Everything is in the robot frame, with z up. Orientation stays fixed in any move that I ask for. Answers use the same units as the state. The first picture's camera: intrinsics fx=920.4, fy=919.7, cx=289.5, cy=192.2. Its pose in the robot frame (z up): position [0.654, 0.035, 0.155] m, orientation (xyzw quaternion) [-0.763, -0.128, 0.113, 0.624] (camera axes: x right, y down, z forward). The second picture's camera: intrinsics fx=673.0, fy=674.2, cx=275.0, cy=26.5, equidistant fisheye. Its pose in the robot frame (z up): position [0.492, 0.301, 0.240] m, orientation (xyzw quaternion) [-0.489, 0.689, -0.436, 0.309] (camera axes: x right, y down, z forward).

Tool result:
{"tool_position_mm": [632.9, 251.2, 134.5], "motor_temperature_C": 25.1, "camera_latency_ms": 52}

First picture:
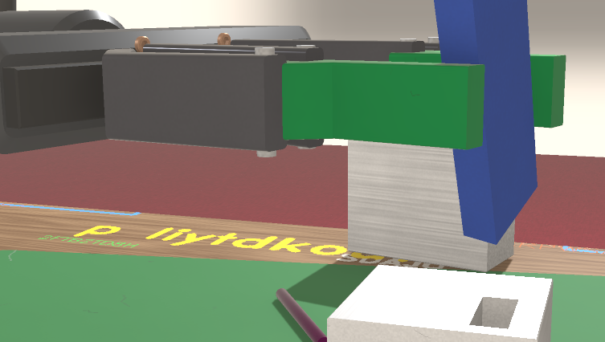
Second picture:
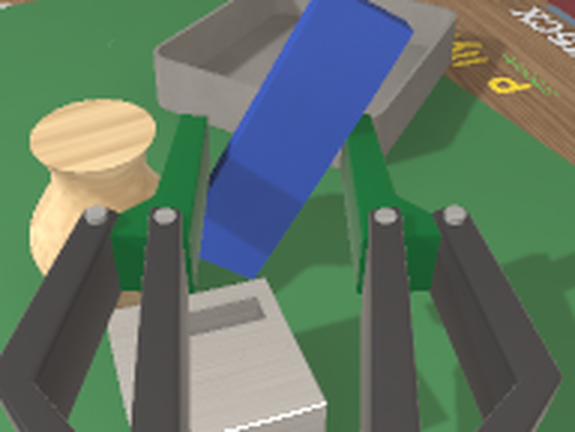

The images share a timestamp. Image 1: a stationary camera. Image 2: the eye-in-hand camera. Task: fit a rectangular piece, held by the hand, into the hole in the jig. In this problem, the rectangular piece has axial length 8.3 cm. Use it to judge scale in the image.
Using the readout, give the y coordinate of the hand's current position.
251.2
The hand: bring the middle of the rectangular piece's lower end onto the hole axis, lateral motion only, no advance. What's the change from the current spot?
[-0.7, -0.6, 0.0]
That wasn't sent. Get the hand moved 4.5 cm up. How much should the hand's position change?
[0.0, 0.0, 45.0]
